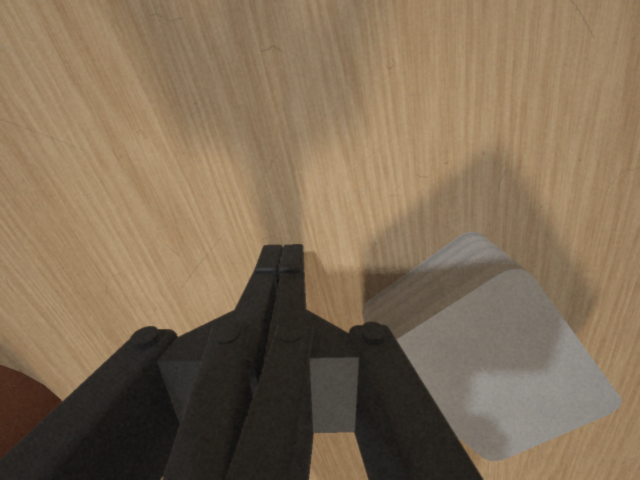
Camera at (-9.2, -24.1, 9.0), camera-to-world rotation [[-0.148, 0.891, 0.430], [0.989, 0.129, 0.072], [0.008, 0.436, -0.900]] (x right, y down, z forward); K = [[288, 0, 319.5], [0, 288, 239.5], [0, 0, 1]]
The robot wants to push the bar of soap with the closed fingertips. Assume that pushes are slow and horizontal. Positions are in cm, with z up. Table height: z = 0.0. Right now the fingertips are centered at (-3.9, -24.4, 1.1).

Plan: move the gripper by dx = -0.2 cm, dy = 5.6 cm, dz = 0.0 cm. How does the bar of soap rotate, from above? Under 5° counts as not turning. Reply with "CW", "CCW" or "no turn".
CW
